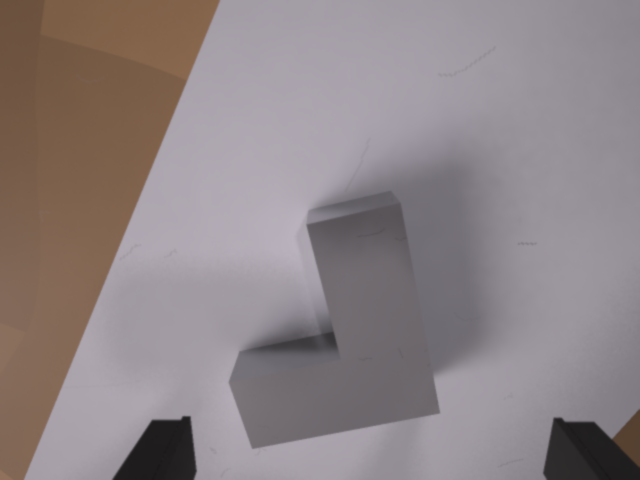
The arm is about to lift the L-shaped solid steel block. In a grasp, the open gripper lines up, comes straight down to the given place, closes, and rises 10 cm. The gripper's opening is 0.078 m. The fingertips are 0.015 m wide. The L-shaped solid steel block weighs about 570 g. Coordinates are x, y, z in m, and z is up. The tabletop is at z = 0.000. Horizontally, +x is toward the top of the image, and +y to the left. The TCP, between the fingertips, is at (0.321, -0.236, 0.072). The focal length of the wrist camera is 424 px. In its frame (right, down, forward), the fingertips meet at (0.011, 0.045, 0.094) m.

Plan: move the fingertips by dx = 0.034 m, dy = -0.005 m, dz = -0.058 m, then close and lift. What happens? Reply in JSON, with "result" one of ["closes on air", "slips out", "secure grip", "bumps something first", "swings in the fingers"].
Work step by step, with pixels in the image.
Open fingertips: (253, 225) and (490, 225)
Their height above the table: 0.014 m
Way in: clear.
The fingers overlap it by 0.007 m from their tips.
Width at the pads: 0.031 m
Once gripped, the pads press on it about 5° from head-on.
Weight: about 570 g
Center of mass: (347, 339), 0.045 m horizontally from the middle of where it's gripped
That's more twist than the pads can resist.
Answer: {"result": "swings in the fingers"}

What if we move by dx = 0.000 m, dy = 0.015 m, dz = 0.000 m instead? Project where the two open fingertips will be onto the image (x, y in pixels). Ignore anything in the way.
(128, 442) and (479, 444)

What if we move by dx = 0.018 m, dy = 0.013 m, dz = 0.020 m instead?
(74, 441) and (547, 443)

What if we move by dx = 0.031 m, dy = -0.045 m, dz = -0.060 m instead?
(373, 235) and (607, 235)

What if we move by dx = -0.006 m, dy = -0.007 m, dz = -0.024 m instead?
(247, 397) and (526, 398)

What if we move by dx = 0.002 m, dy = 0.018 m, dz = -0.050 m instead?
(184, 324) and (418, 324)
